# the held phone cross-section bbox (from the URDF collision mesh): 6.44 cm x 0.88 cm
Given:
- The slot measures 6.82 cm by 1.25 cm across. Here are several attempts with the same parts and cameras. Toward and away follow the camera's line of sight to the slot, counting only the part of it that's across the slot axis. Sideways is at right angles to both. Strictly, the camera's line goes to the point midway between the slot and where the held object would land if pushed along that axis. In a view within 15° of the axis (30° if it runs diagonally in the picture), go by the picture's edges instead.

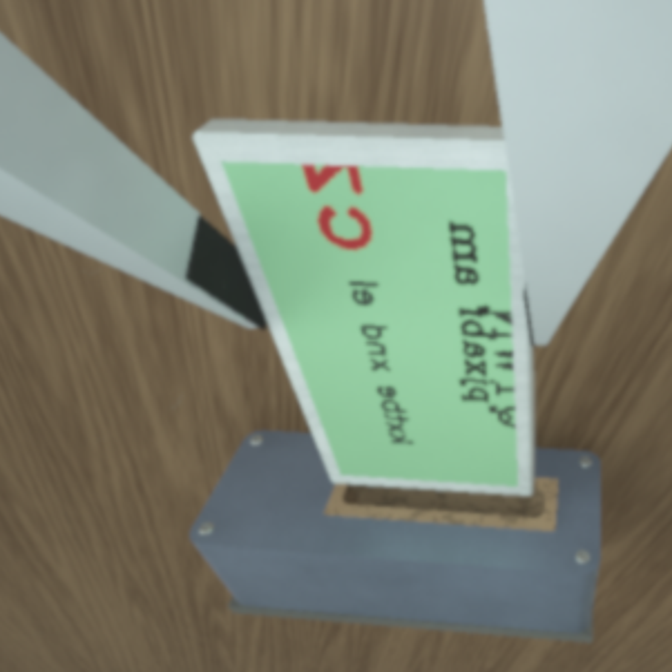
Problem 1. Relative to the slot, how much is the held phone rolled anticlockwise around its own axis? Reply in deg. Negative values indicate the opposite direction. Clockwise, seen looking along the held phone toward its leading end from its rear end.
0
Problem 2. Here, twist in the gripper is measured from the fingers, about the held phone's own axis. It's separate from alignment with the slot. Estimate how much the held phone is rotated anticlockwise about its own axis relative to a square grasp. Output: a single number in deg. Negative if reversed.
0
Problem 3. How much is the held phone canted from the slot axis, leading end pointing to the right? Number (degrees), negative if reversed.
0

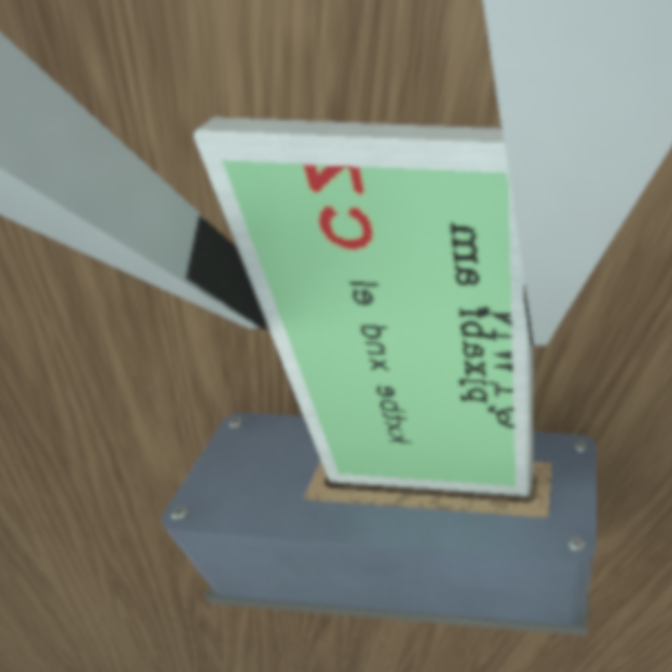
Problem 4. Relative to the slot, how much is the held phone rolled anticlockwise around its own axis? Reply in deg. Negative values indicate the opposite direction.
0
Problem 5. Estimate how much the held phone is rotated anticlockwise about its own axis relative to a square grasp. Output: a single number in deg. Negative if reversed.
0
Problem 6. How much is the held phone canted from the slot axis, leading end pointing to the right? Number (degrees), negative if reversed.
0

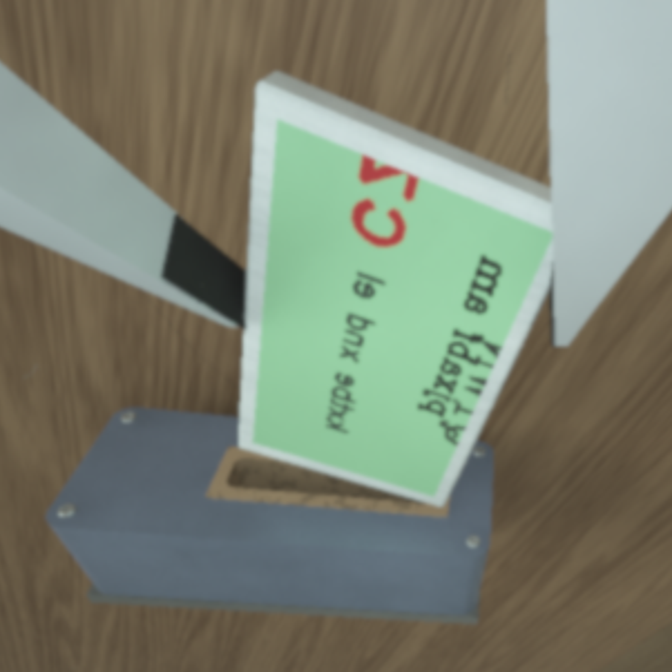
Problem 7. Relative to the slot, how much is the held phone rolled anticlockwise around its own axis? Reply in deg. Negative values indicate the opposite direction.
-6
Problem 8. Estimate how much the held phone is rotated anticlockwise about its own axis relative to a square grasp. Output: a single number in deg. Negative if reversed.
0
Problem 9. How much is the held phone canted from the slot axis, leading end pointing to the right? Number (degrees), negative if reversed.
-11

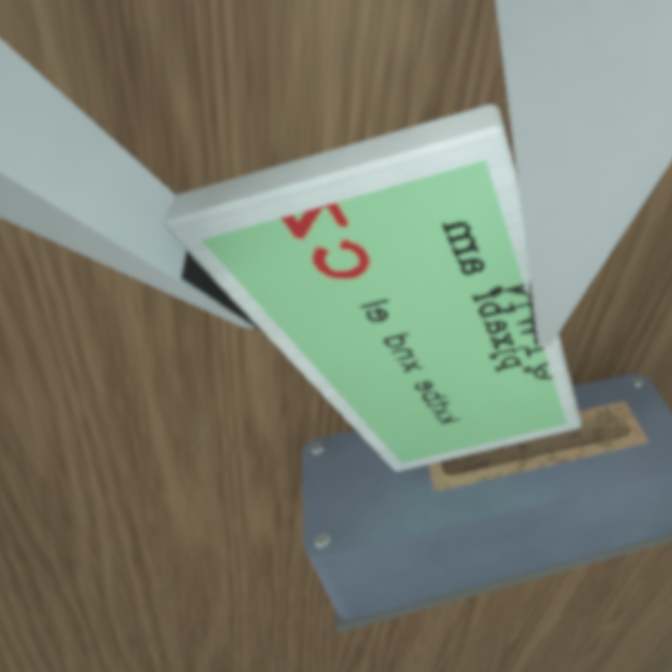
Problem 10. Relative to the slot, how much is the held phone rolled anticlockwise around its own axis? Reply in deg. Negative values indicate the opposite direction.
-9
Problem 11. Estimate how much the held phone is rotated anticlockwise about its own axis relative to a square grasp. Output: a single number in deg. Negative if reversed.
+14
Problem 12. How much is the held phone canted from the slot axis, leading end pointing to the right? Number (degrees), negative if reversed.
+12

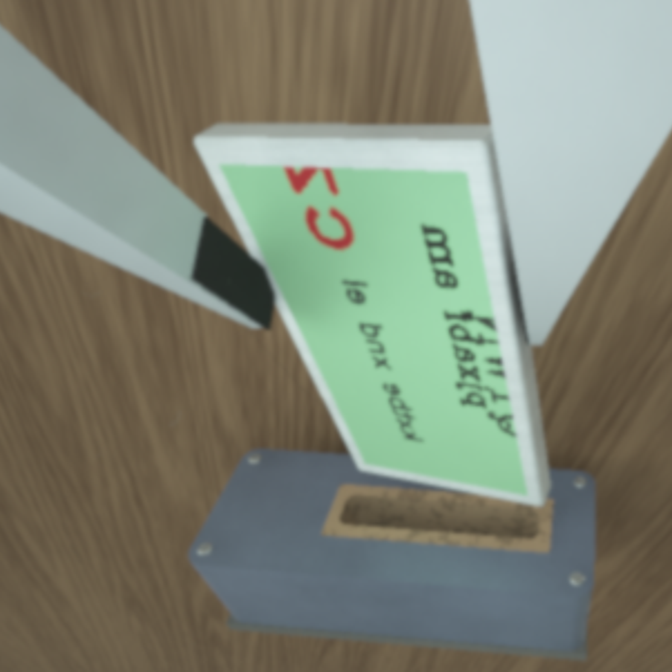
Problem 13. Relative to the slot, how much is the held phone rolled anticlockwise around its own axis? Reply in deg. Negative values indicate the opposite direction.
-13
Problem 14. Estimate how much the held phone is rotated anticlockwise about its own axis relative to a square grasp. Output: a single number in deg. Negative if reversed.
-13
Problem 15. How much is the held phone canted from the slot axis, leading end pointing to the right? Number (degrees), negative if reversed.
+6

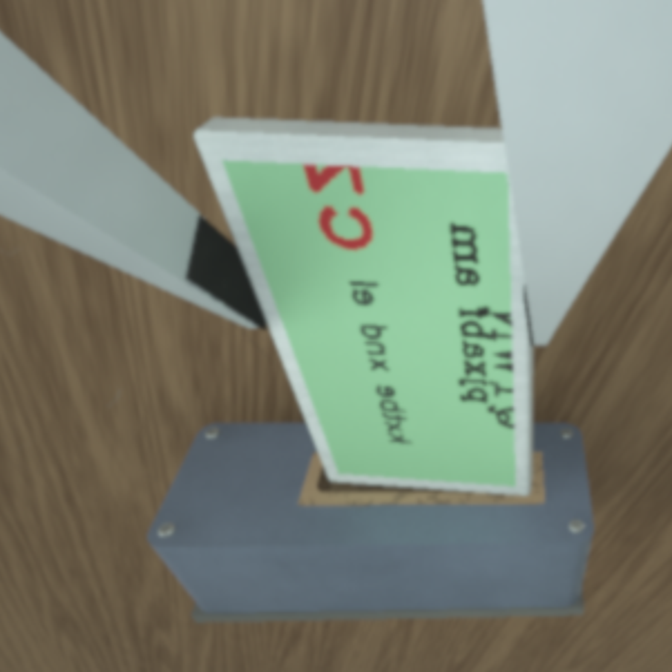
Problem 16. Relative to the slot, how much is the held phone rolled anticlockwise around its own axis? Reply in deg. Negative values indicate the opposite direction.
-7
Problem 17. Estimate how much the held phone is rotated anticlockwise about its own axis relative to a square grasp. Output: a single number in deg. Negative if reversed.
0
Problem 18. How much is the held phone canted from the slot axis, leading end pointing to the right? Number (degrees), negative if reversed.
+2

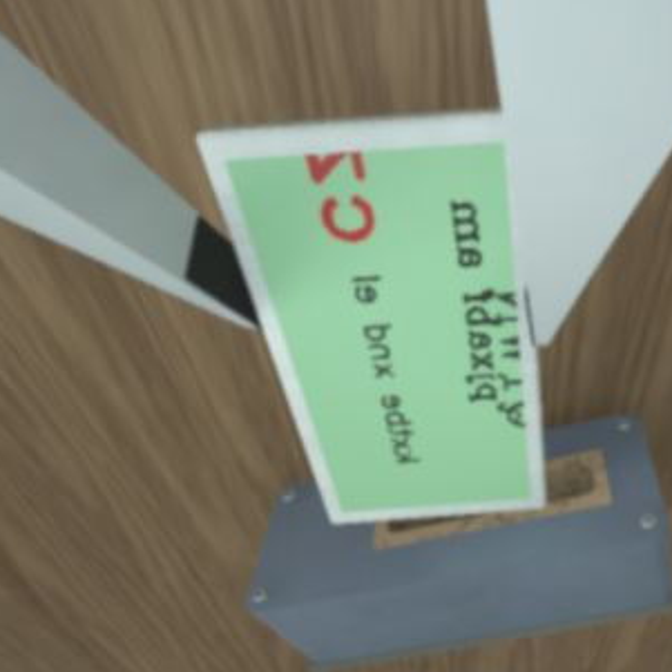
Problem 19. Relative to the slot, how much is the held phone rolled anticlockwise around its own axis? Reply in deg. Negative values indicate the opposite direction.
0
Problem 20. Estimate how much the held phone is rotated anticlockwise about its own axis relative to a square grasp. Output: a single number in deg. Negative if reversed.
+7
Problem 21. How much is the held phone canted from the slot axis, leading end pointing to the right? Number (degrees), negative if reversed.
-14

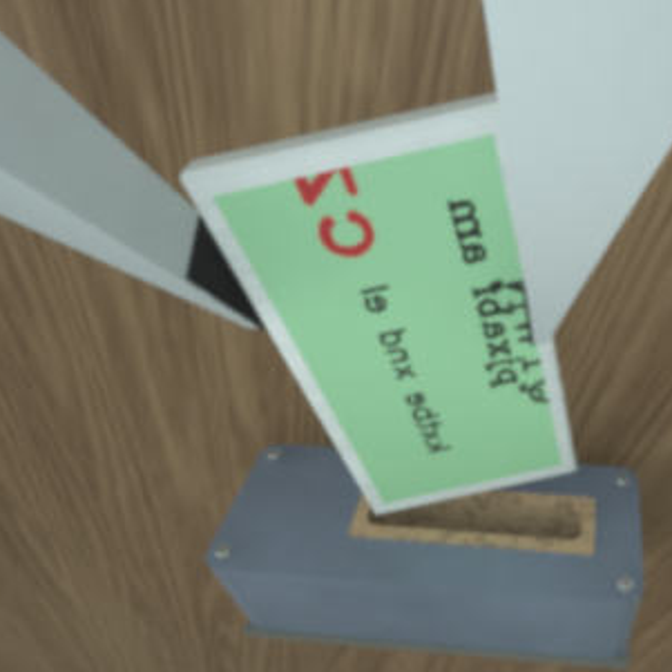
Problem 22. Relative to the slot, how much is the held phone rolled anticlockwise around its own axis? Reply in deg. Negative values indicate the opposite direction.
+13
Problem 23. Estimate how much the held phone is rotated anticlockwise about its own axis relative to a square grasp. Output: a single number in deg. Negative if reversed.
+13
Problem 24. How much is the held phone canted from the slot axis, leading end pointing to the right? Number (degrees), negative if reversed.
+10
